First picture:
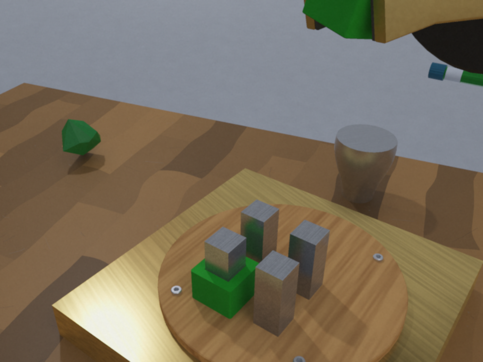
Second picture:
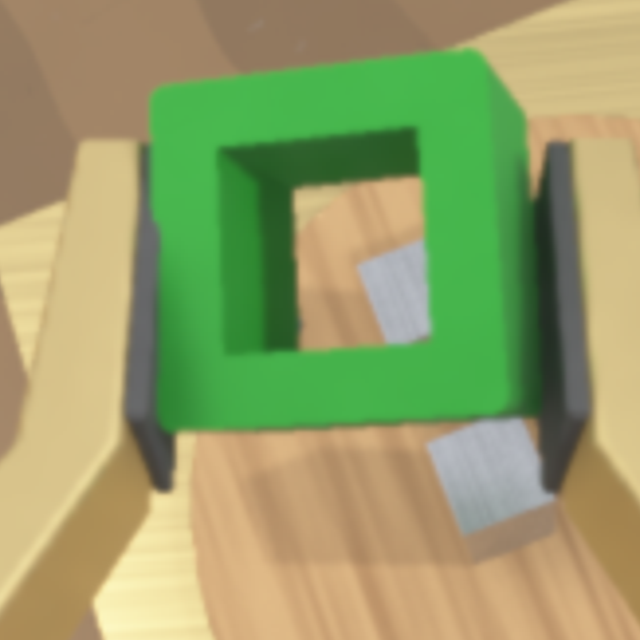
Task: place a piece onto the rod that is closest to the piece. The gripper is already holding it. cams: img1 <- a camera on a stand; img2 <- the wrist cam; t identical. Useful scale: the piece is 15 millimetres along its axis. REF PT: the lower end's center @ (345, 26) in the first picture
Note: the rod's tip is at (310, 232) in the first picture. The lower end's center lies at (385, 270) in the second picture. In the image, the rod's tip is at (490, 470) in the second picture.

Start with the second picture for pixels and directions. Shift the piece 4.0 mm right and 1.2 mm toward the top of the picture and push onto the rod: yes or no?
No. Swing the piece's top 8° right and 11° toward the top of the picture, pivoting on its lower end. Roll it 20° counterclockwise, as seen from its top. Then make that move, and slide it straight on.

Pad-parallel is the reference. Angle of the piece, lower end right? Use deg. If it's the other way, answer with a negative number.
15
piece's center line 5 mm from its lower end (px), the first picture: (351, 10)
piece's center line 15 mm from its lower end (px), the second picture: (321, 242)
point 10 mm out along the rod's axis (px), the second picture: (486, 455)
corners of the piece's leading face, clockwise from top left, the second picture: (235, 136), (526, 104), (548, 417), (246, 434)
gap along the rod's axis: 83.4 mm
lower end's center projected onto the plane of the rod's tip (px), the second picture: (457, 482)
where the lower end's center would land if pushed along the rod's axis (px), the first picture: (318, 236)
